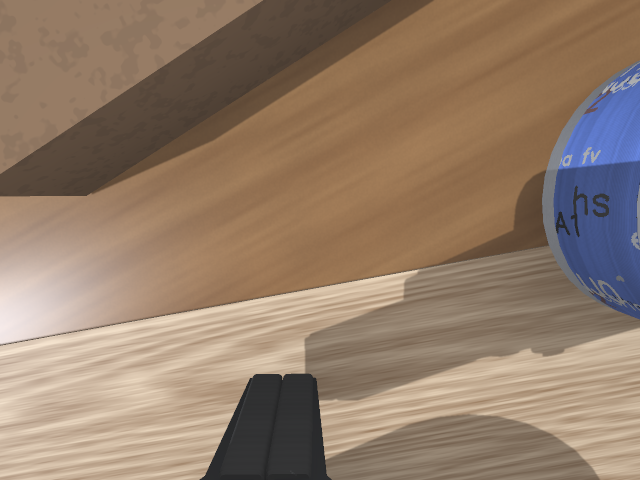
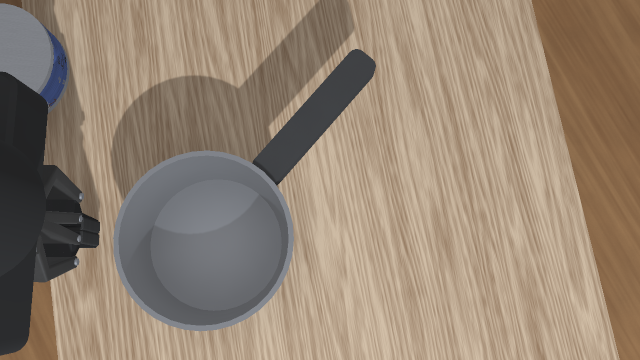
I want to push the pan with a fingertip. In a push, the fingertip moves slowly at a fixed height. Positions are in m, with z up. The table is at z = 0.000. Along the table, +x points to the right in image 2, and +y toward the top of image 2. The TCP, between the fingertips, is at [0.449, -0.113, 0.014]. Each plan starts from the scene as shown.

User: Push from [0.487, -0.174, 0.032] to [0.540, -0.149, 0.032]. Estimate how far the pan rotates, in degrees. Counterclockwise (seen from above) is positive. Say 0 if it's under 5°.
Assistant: 18

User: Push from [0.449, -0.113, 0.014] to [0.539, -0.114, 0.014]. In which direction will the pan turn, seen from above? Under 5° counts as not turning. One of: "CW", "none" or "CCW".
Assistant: none

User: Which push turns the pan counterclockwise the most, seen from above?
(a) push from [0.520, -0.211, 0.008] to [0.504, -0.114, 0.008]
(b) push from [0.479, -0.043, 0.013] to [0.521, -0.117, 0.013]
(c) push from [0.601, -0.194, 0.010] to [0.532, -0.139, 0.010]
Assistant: (b)
